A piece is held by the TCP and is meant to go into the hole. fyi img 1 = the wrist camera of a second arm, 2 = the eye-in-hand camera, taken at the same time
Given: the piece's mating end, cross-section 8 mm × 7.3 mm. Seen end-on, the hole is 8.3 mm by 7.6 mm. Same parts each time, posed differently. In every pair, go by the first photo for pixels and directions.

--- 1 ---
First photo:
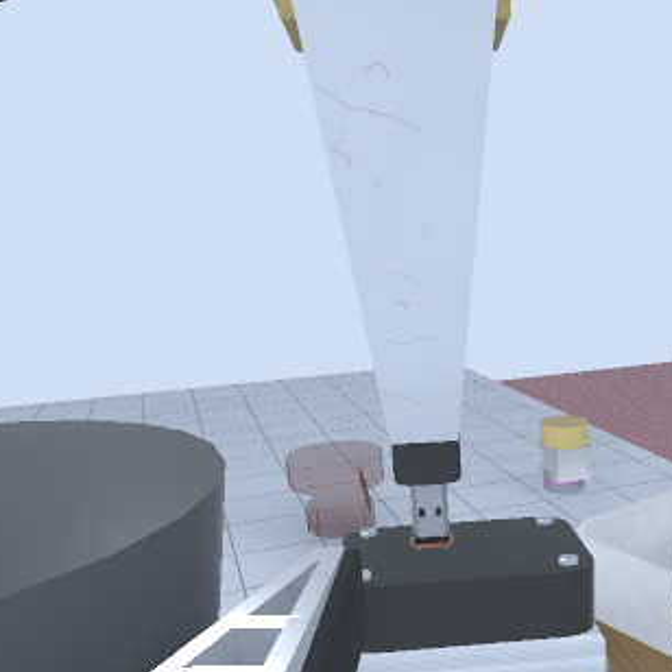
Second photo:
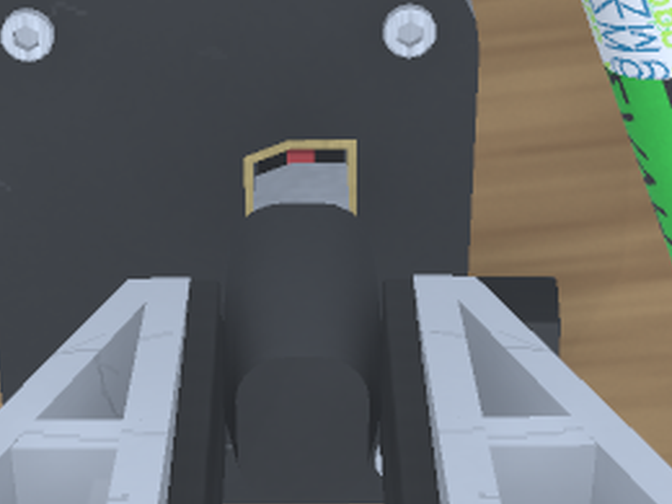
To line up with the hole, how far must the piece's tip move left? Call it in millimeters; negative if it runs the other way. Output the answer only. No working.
0.0

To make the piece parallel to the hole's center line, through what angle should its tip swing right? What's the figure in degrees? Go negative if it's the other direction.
0.0

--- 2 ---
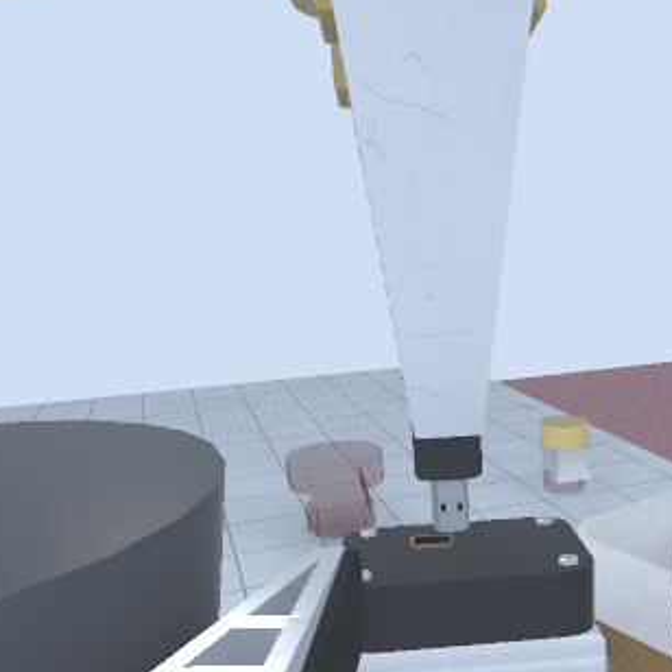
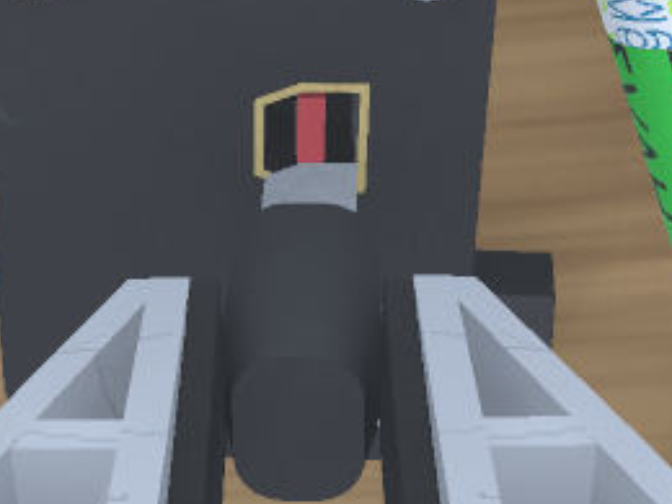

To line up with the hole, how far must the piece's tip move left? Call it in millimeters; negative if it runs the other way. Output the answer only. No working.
4.5

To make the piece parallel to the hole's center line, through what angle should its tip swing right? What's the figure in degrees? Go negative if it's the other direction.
0.1

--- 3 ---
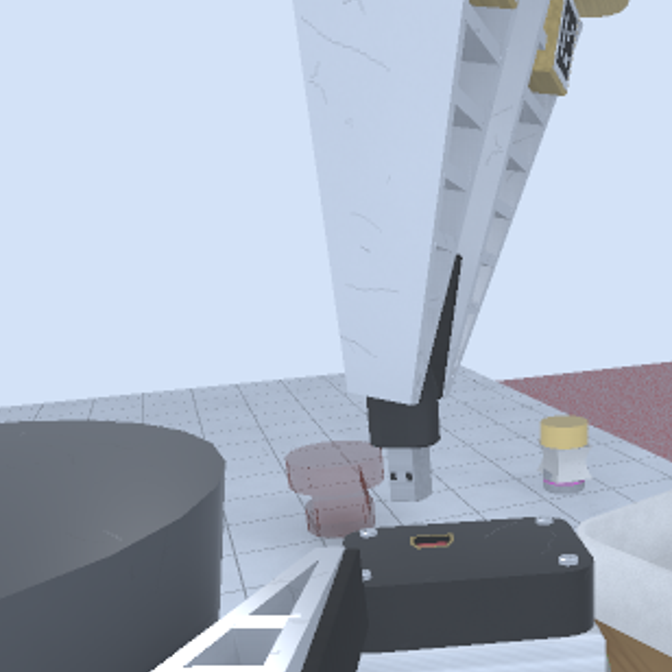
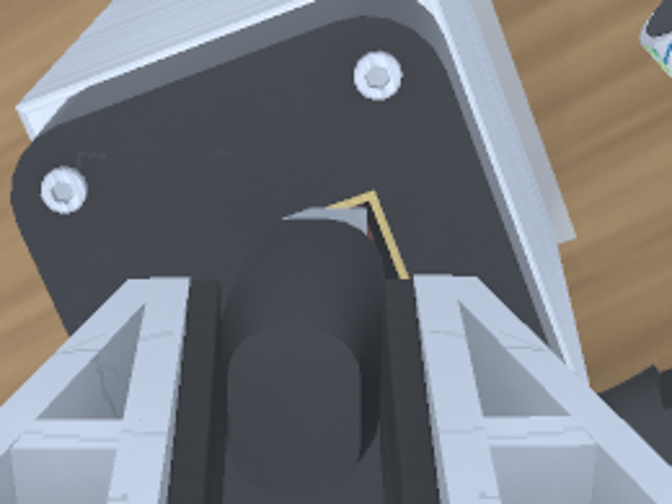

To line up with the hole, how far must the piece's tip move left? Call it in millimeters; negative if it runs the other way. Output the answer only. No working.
-4.2

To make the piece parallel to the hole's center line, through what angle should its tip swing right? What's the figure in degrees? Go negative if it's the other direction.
0.0

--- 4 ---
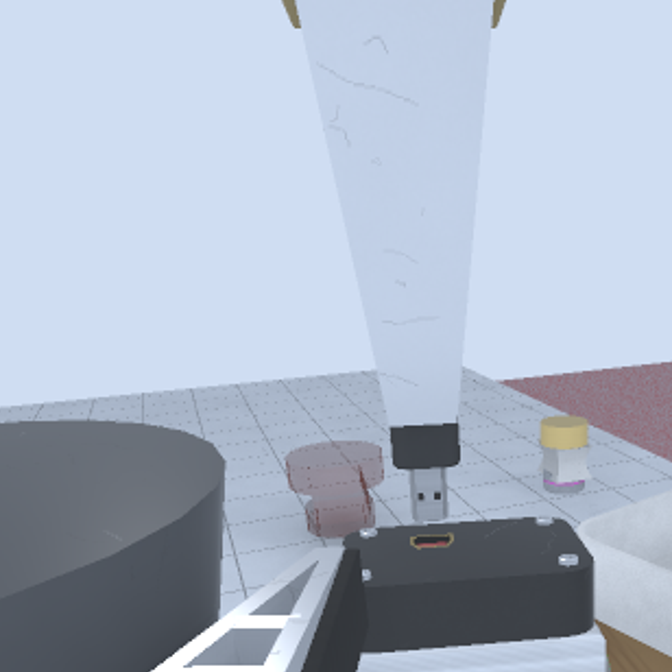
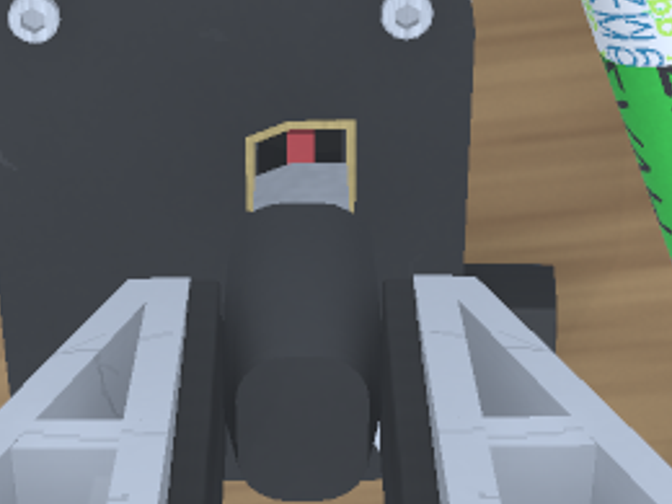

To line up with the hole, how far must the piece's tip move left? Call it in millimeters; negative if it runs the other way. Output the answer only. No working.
0.0

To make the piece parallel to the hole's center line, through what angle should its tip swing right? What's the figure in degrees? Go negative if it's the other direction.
0.0
